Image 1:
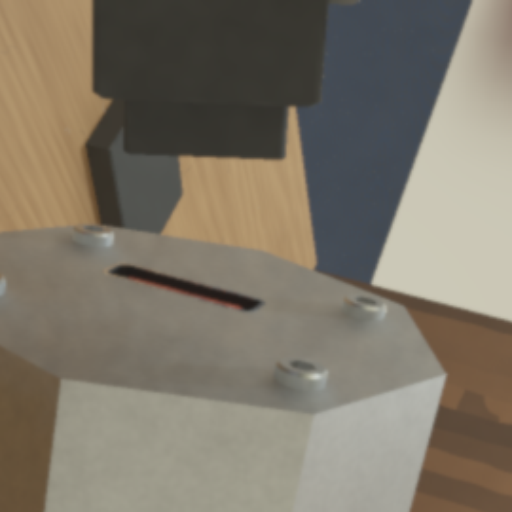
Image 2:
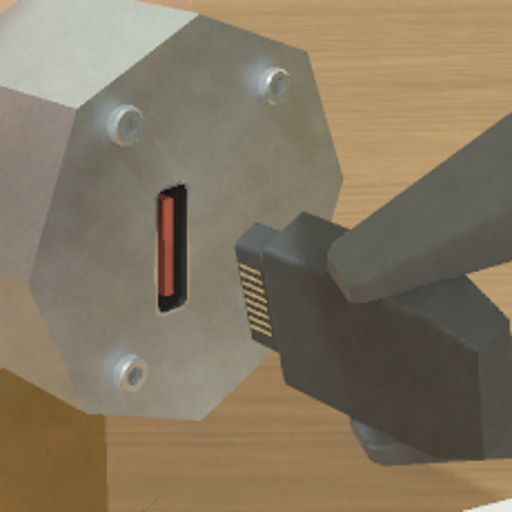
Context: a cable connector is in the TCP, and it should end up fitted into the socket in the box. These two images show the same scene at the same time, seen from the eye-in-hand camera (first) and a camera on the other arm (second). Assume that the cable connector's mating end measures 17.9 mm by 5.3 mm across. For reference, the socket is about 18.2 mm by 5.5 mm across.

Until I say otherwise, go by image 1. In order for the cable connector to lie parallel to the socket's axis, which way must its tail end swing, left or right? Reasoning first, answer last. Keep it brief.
Tip at [204, 152]
10 mm back along its center line: [208, 59]
If it were straight, that would be at [220, 59]
The difference has a component of 11.8 px left
At about 9.29 px/mm, that's 11.8 / 9.29 = 1.3 mm
Its tail end leans asin(1.3 / 10) = 7° that way, so its tip points right
Final answer: right
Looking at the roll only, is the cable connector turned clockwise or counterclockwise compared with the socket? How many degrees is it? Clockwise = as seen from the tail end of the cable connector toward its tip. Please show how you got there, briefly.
Across its tip, its midline runs from [124, 148] to [285, 155]
Matched to the socket, that would run from [131, 142] to [281, 162]
So it's rolled about 20° counterclockwise
Final answer: counterclockwise, 20°
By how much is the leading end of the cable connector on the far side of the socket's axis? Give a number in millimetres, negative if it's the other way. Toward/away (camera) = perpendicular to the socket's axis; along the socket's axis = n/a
0.0
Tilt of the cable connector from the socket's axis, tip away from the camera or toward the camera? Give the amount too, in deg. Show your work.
If it were straight, the cable connector would be seen about 80° from end-on
It's seen about 77° from end-on
Its tail end leans 80 - 77 = 3° toward the camera, so its tip points away from the camera
Final answer: away, 3°
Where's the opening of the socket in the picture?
[183, 287]
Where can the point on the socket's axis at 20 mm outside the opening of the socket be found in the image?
[212, 113]
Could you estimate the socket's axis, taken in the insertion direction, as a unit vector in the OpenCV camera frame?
[-0.17, 0.90, 0.41]
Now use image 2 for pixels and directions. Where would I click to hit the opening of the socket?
[172, 249]
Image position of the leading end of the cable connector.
[254, 282]
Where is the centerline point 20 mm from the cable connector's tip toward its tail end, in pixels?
[383, 339]
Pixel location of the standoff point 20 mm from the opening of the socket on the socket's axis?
[278, 290]
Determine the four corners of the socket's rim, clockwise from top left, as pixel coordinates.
[156, 191], [186, 182], [187, 304], [158, 315]
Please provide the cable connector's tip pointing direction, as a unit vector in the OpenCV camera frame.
[-0.71, -0.30, 0.64]
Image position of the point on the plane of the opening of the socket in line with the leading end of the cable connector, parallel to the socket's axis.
[172, 249]
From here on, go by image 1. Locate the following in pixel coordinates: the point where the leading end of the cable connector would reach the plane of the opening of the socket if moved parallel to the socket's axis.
[182, 286]
